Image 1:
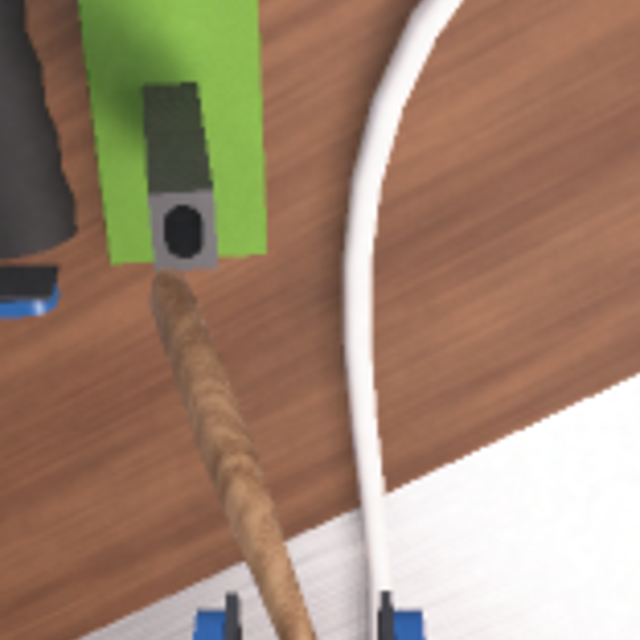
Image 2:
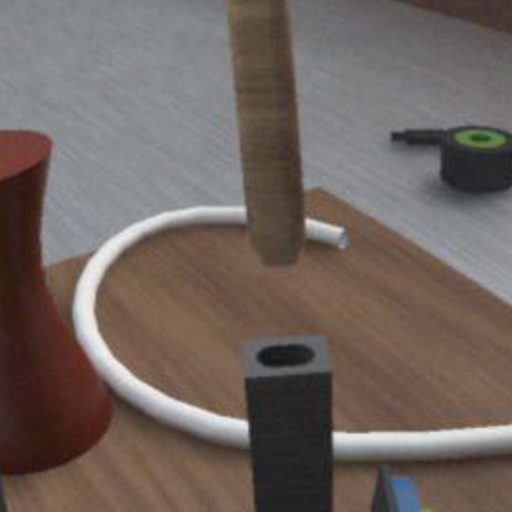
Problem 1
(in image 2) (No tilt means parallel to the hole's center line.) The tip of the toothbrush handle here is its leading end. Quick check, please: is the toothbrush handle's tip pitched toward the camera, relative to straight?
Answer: Yes
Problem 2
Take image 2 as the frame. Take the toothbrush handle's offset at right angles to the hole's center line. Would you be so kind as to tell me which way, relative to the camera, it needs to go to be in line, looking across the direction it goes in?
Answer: Away from the camera
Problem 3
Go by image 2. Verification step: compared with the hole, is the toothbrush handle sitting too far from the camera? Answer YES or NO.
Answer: NO
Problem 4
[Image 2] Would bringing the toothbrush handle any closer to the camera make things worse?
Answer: Yes
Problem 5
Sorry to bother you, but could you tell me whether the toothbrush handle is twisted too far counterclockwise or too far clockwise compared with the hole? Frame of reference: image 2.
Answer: Clockwise
